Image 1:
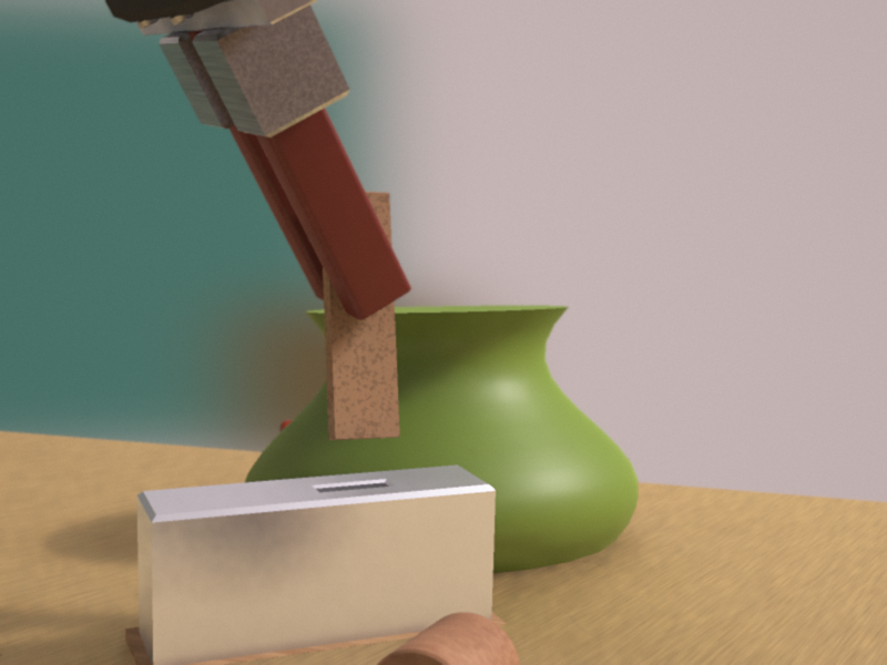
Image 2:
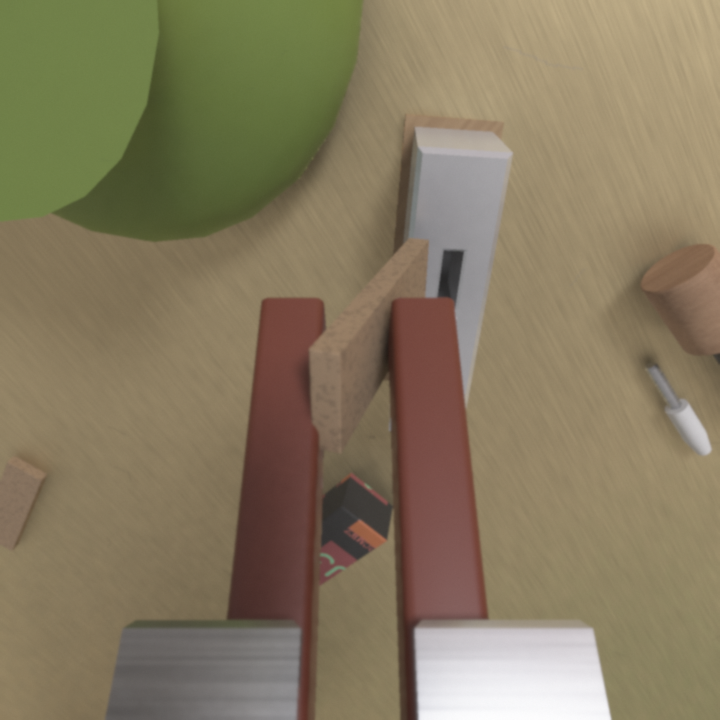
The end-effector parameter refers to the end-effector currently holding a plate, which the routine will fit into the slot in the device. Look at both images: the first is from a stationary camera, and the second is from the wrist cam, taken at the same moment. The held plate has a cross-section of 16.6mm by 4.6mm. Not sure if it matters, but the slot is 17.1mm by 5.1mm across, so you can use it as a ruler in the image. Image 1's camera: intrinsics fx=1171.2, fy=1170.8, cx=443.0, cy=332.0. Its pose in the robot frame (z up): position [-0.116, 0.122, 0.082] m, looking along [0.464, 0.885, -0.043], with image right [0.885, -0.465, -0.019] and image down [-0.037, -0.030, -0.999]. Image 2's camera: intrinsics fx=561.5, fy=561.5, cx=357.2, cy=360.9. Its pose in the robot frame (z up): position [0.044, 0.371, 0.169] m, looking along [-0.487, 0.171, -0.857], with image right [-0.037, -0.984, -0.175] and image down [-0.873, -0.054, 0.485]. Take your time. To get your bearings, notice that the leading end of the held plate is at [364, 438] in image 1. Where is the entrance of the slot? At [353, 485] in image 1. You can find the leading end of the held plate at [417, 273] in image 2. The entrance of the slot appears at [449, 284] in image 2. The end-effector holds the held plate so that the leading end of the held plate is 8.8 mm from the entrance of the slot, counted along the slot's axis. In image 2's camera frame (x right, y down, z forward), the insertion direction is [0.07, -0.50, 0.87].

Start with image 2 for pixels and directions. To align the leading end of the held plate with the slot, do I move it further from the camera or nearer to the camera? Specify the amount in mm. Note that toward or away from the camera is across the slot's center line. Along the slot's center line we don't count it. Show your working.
Image 2: leading end at [417, 273], slot at [449, 284]
Image 1: leading end at [364, 438], slot at [353, 485]
Let g be the gap along the axis, d the offset away from image 2's camera, and s the offset to the right in image 2
s ≈ -7.2 mm
In image 2 it looks -4.0 mm out along the axis: 0.38 g + 0.92 d + 0.06 s = -4.0
In image 1 it looks 11.2 mm out along the axis: 0.96 g - 0.15 d - 0.23 s = 11.2
Solving: g = 8.8 mm, d = -7.5 mm
Answer: Further, 7.5 mm
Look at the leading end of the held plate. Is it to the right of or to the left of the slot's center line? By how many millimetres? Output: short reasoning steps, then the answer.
Leading end at [417, 273], slot at [449, 284]
Gap along the axis ≈ 8.8 mm
Pushed straight in, it lands at [416, 260]
Its miss has a component of 29.3 px to the left
Scale that way ≈ 4.07 px/mm
Offset = 29.3 / 4.07 = 7.2 mm
Answer: Left, 7.2 mm
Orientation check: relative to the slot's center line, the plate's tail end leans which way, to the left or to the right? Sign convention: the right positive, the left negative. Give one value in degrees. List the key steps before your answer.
Leading end at [417, 273]
50 mm back along its center line: [348, 370]
If it were straight, that would be at [425, 389]
The difference has a component of 73.1 px to the left
At about 6.34 px/mm, that's 73.1 / 6.34 = 11.5 mm
Its tail end leans asin(11.5 / 50) = 13° that way, so its leading end points to the right
Answer: -13
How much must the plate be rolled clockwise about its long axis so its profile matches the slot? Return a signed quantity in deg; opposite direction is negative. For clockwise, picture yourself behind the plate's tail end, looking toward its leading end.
3
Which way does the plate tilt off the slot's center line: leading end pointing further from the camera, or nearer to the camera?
Further
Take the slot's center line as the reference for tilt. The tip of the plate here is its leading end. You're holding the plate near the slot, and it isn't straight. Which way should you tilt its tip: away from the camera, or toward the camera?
toward
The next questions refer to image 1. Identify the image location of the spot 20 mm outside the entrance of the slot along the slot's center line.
[354, 401]
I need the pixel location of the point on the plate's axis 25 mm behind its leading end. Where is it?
[360, 335]
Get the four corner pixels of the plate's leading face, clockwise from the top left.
[328, 440], [335, 439], [399, 437], [392, 437]
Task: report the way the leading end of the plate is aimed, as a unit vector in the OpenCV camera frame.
[0.05, 0.99, -0.09]
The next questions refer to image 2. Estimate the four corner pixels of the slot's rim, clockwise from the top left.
[443, 250], [464, 252], [454, 315], [435, 314]
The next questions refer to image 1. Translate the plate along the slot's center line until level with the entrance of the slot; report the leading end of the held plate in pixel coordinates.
[364, 474]
